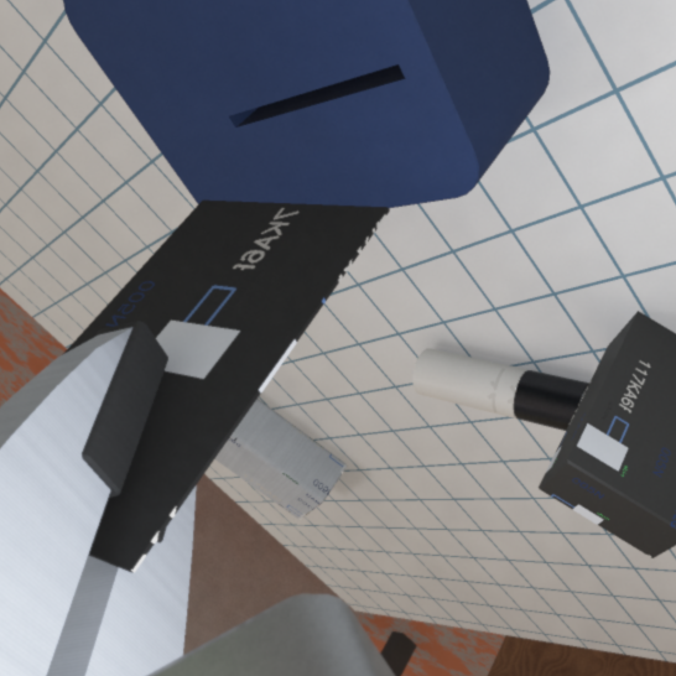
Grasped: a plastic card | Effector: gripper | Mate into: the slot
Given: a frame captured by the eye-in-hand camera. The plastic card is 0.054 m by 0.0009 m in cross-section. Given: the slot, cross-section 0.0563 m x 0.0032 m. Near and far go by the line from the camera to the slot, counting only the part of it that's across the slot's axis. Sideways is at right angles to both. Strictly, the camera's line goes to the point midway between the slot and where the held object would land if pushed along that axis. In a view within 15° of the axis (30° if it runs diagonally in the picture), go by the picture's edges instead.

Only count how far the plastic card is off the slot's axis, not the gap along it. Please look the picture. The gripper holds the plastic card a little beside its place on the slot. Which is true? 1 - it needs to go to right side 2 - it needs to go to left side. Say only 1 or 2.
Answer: 2

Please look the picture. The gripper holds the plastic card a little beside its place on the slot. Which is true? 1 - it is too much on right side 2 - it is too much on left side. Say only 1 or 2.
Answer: 1

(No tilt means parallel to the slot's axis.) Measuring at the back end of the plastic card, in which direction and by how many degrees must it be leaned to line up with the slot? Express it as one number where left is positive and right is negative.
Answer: +3.4°

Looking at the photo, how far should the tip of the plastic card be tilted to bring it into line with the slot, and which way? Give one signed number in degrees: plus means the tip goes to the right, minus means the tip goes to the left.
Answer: 3.4°

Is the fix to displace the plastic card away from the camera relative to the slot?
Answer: No

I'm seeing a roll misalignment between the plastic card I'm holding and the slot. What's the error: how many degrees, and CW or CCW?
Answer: 10.6° CW

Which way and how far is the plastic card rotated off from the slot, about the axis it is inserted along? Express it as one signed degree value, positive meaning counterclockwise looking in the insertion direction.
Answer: -10.6°

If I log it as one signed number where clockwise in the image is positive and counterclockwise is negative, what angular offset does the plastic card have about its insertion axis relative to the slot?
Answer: 10.6°
